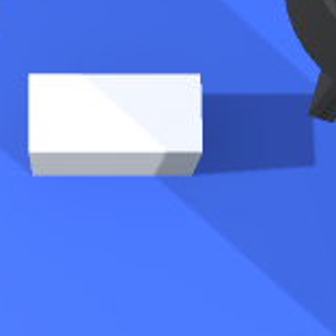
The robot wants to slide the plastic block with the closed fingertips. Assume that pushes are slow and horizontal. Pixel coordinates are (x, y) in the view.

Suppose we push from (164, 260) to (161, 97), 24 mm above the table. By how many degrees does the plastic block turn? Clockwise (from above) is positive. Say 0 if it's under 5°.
-48

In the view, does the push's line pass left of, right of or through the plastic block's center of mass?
Right of it

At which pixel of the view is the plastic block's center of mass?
(113, 127)

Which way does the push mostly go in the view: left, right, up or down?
up
